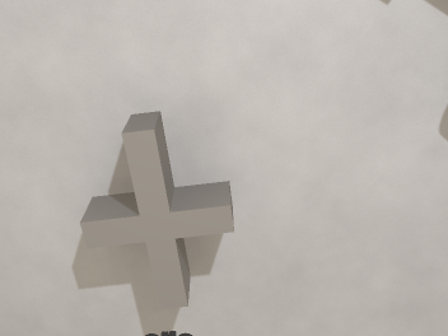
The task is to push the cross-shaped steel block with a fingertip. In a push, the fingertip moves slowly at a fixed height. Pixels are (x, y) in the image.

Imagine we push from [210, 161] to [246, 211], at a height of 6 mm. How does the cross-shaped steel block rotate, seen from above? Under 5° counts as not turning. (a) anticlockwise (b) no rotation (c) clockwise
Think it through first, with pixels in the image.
In the image, it goes mostly down.
The center of mass is at [160, 213]. Projected to the push's height, it's at [162, 205].
The push's line passes right of the center of mass.
Pushing down, right of the center of mass, turns it clockwise.
Answer: c
